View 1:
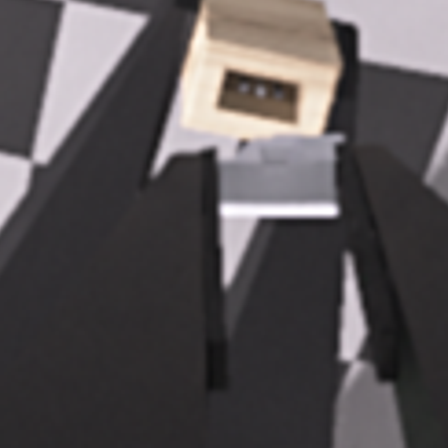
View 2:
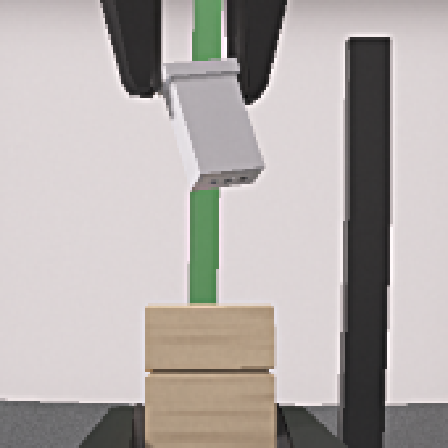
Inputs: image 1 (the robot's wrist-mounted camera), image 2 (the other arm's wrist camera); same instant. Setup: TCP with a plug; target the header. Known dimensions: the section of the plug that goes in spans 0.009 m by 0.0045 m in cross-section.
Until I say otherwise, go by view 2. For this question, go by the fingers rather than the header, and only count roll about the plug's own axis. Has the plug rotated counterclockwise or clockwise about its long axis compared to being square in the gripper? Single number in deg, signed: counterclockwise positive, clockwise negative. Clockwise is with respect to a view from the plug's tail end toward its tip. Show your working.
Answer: Across its tip, its midline runs from (196, 184) to (260, 176)
Square in the fingers, that would run from (196, 184) to (260, 176)
So it's rolled about 0°
=> 0
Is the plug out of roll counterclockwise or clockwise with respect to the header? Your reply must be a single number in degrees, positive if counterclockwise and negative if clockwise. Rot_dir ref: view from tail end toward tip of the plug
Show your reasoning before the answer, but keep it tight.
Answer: Across its tip, its midline runs from (196, 184) to (260, 176)
Matched to the header, that would run from (194, 188) to (261, 172)
So it's rolled about 16° counterclockwise
=> 16
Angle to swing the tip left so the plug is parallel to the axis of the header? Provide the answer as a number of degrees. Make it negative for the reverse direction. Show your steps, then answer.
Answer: Tip at (228, 180)
10 mm back along its center line: (208, 113)
If it were straight, that would be at (227, 105)
The difference has a component of 19.2 px left
At about 7.58 px/mm, that's 19.2 / 7.58 = 2.5 mm
Its tail end leans asin(2.5 / 10) = 14° that way, so its tip points right
=> 14
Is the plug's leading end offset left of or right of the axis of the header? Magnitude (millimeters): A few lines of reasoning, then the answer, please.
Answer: Tip at (228, 180), header at (207, 308)
Gap along the axis ≈ 16.6 mm
Pushed straight in, it lands at (230, 308)
Its miss has a component of 22.5 px right
Scale that way ≈ 7.97 px/mm
Offset = 22.5 / 7.97 = 2.8 mm
=> Right, 2.8 mm
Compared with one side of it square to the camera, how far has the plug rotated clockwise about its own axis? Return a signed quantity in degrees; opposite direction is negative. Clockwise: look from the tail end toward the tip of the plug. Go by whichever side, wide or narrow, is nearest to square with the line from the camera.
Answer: -25
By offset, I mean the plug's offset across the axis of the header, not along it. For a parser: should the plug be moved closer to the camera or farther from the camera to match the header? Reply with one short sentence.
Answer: It should be moved closer to the camera.
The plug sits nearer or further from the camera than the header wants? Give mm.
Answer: Further, 1.1 mm.
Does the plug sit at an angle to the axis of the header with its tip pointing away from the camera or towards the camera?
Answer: Towards
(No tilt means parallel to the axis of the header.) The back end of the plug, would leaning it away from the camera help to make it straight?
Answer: No
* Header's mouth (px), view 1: (261, 97)
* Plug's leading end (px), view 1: (299, 156)
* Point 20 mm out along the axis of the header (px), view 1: (271, 173)
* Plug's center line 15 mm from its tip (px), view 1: (279, 184)
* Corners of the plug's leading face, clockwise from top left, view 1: (254, 135), (343, 134), (344, 177), (255, 178)
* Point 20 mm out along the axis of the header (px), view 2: (206, 153)
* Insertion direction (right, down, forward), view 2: [0.00, 0.97, -0.25]
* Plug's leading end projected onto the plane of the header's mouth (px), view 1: (288, 95)
